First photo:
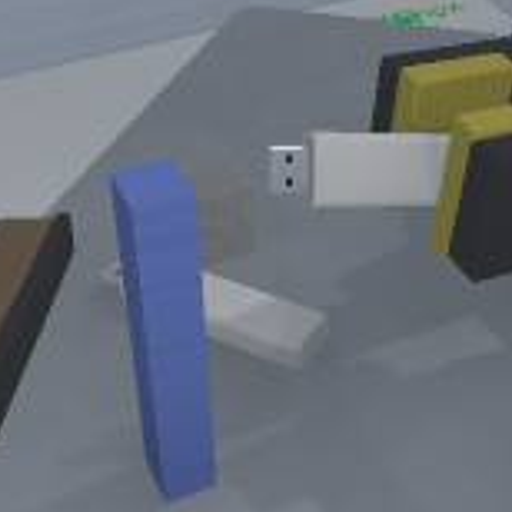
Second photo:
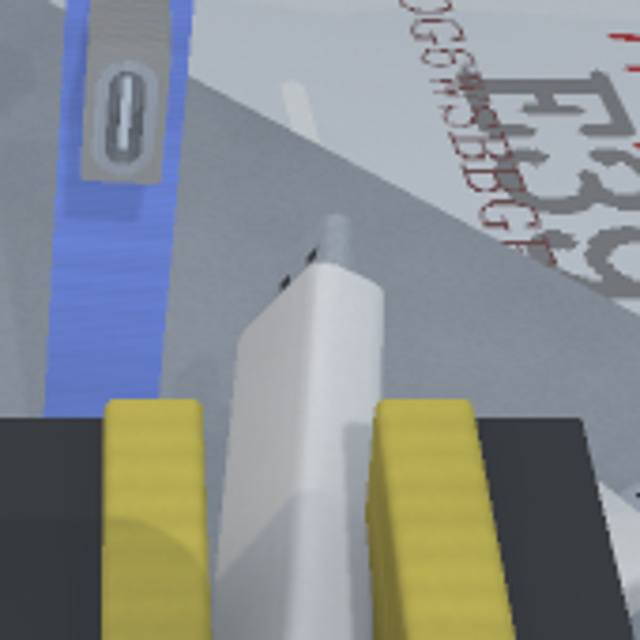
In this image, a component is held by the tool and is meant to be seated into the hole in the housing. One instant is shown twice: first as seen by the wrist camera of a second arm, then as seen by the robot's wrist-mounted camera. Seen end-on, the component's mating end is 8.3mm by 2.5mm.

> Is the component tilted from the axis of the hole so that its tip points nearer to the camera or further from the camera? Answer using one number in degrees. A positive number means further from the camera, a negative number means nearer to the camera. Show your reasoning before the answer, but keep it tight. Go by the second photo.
If it were straight, the component would be seen about 36° from end-on
It's seen about 48° from end-on
Its back end leans 48 - 36 = 12° further from the camera, so its tip points nearer to the camera
Final answer: -12

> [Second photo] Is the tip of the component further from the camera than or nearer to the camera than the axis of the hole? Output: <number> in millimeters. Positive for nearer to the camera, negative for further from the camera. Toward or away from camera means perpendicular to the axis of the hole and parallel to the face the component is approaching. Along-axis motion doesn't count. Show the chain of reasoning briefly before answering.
The second photo: tip at (315, 243), hole at (125, 118)
The first photo: tip at (267, 169), hole at (247, 208)
Let g be the gap along the axis, d the offset away from the second photo's camera, and s the offset to the right in the second photo
s ≈ 14.1 mm
In the second photo it looks 9.3 mm out along the axis: 0.54 g + 0.84 d - 0.06 s = 9.3
In the first photo it looks 4.6 mm out along the axis: 0.95 g - 0.21 d - 0.22 s = 4.6
Solving: g = 9.4 mm, d = 6.0 mm
Final answer: -6.0

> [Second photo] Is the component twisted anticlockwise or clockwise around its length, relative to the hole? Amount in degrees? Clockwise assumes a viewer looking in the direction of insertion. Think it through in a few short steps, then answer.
Across its tip, its midline runs from (301, 237) to (329, 250)
Matched to the hole, that would run from (298, 242) to (331, 245)
So it's rolled about 27° clockwise
Final answer: 27° clockwise

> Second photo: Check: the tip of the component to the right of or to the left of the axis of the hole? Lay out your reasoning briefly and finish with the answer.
Tip at (315, 243), hole at (125, 118)
Gap along the axis ≈ 9.5 mm
Pushed straight in, it lands at (307, 173)
Its miss has a component of 179.2 px to the right
Scale that way ≈ 12.74 px/mm
Offset = 179.2 / 12.74 = 14.1 mm
Final answer: right

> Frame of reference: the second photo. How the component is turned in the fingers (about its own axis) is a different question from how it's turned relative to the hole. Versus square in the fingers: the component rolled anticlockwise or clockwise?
clockwise

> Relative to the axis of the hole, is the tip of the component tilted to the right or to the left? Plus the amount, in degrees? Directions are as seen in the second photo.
7° right

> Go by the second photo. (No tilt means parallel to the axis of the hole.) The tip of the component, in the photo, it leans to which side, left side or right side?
right
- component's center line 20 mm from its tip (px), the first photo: (377, 169)
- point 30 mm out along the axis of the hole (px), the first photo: (426, 161)
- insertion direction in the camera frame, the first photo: [-0.90, 0.23, -0.36]
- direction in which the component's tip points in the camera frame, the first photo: [-0.92, 0.01, -0.39]
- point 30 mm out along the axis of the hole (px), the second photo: (121, 364)
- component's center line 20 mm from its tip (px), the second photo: (300, 458)
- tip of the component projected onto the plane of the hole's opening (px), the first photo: (211, 183)

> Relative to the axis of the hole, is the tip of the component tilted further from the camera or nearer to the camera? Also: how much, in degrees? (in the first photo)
2° nearer
